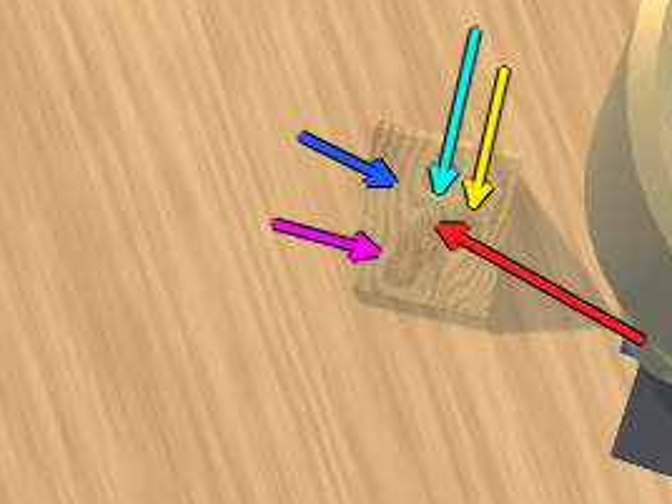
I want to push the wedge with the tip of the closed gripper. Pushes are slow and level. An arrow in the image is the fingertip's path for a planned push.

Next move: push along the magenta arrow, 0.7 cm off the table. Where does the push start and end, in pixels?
From [275, 224] to [375, 251]

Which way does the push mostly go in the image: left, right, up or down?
right

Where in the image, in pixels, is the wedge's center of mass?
[438, 205]

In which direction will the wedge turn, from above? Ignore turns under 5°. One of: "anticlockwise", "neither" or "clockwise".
anticlockwise
